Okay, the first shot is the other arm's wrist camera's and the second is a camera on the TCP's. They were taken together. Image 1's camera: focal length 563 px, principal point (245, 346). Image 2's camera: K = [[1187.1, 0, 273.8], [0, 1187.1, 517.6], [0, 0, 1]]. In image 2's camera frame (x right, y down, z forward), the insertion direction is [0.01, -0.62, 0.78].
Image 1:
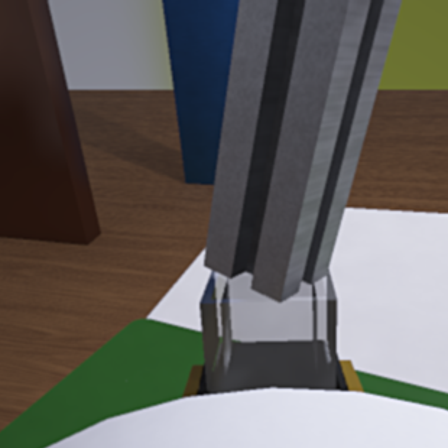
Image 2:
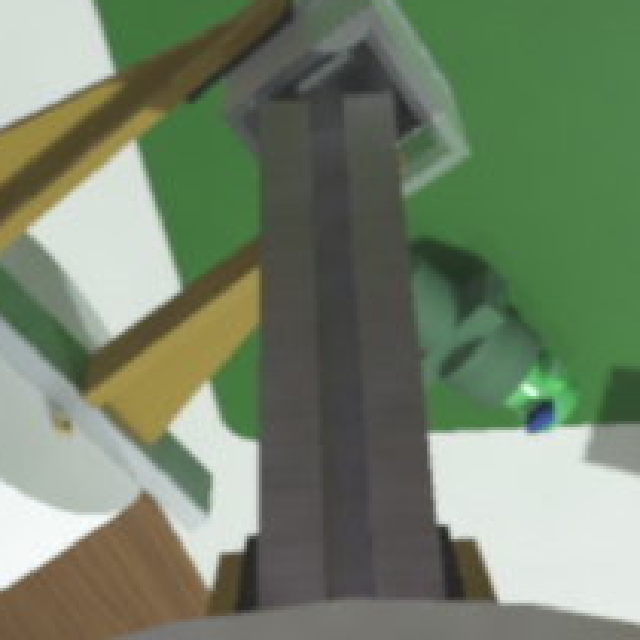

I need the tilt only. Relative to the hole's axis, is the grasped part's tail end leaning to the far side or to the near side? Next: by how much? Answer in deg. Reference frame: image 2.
15 deg to the far side
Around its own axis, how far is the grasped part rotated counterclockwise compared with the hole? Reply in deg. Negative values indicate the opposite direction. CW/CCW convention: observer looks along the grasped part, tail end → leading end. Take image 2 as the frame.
-32
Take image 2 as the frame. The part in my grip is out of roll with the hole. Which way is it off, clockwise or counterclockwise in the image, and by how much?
Clockwise, by 32°.
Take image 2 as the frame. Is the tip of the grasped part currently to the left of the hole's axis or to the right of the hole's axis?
Left
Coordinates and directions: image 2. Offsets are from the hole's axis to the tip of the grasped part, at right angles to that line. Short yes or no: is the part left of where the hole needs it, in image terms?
Yes
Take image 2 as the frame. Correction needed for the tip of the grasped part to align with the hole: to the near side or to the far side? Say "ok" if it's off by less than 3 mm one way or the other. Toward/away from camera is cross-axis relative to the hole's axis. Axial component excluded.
ok
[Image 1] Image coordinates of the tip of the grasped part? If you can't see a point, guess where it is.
(266, 271)
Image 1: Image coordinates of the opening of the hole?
(269, 280)
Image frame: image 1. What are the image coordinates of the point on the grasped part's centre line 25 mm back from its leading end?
(290, 157)
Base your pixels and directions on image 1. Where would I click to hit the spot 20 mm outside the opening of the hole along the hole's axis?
(265, 190)
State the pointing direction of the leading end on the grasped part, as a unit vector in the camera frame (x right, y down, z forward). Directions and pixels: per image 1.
[-0.16, 0.82, 0.54]
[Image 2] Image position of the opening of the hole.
(346, 135)
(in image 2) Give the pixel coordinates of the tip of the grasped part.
(329, 153)
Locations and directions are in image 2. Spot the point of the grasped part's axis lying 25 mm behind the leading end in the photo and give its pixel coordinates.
(334, 261)
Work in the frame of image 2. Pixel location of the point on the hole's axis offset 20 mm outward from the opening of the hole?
(351, 186)
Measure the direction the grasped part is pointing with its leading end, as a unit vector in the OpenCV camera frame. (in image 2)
[0.00, -0.81, 0.59]
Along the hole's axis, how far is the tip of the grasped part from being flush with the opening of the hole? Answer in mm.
3.2 mm
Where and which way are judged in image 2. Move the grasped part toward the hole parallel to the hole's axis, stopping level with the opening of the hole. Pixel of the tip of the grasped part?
(328, 145)
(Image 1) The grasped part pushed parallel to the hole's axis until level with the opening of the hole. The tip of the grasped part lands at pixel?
(267, 284)
